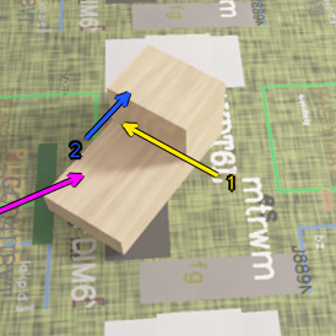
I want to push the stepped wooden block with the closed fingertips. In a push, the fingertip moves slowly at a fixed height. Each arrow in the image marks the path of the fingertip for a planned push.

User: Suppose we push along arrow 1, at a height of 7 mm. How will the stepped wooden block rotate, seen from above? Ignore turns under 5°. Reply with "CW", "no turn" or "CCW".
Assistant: CCW
